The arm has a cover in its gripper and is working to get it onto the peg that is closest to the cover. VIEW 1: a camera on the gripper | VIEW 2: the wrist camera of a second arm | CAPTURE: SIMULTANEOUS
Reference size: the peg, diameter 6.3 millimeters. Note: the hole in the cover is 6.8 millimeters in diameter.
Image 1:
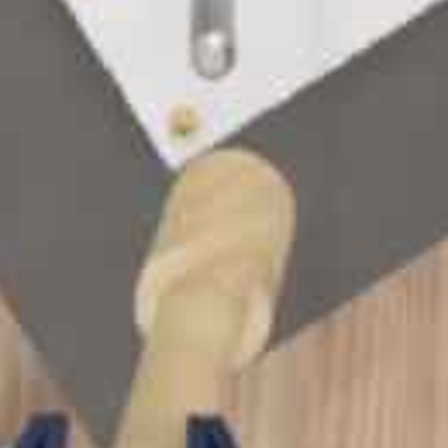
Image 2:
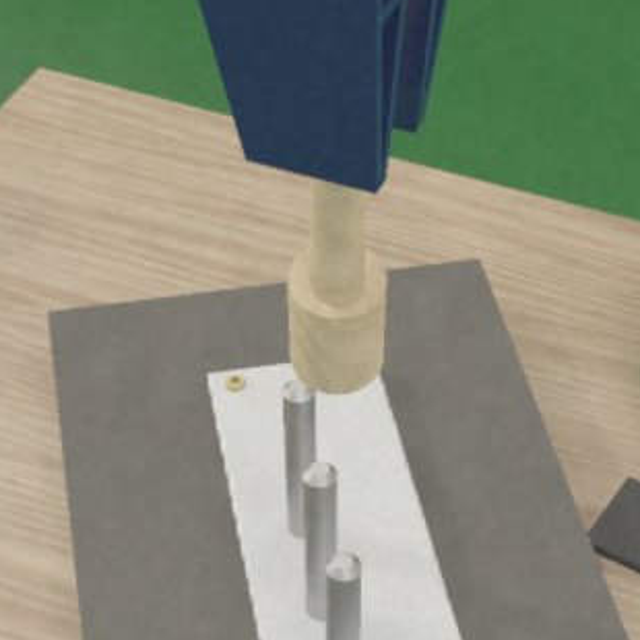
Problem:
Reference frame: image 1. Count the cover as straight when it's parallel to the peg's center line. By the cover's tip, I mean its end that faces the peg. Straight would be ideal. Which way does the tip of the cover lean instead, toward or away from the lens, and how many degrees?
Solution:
Toward the lens, 4°
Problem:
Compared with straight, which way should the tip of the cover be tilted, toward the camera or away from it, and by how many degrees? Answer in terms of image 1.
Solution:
Away from the camera, 4°
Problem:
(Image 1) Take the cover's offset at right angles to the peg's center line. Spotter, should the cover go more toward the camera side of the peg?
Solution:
No
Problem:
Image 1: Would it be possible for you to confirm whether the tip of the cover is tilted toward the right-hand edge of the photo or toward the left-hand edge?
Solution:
It is tilted toward the right-hand edge.
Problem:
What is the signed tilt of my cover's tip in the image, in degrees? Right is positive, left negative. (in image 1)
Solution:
11°
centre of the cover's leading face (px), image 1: (233, 208)
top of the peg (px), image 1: (212, 61)
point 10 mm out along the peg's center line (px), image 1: (213, 93)
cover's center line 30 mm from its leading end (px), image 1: (180, 383)
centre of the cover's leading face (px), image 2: (336, 357)
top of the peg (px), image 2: (343, 561)
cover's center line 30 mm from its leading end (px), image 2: (337, 224)
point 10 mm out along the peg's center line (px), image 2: (343, 522)
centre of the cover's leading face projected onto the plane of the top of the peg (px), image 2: (337, 549)
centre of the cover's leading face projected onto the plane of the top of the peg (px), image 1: (227, 46)
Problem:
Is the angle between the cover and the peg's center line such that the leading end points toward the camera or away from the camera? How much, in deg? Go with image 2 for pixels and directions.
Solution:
away, 11°
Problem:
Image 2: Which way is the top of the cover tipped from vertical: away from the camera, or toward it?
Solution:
toward
